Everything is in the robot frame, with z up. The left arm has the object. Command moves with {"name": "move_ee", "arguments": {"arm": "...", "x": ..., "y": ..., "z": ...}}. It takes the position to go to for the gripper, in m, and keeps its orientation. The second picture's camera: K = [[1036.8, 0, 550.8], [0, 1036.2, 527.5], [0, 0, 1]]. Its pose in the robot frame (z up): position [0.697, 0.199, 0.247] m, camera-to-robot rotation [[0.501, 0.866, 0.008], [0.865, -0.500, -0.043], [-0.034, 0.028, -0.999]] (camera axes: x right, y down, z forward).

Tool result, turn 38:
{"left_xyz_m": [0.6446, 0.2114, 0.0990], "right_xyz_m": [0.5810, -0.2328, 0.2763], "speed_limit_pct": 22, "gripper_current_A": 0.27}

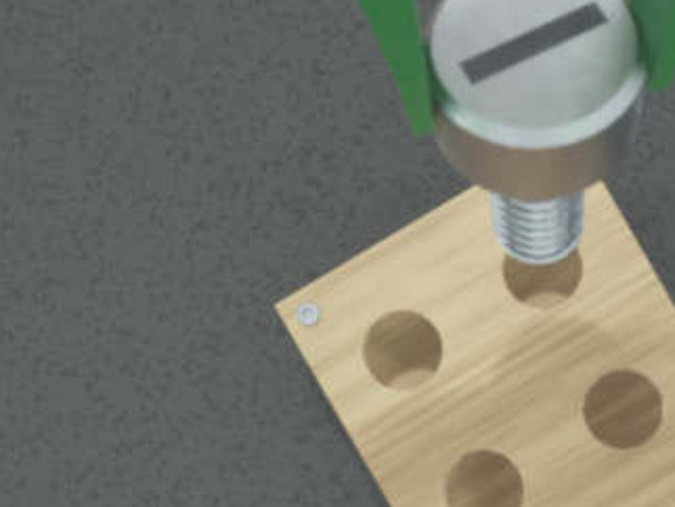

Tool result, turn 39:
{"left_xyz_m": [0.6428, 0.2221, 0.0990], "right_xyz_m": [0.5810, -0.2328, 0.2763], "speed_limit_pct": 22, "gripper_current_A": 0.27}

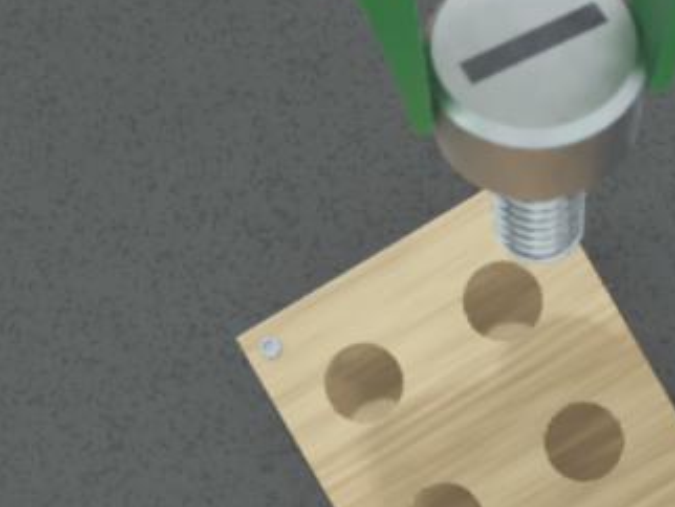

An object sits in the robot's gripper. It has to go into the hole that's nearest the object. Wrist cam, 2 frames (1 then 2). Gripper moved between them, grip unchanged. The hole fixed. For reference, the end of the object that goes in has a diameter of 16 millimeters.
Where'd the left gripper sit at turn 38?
[0.6446, 0.2114, 0.0990]
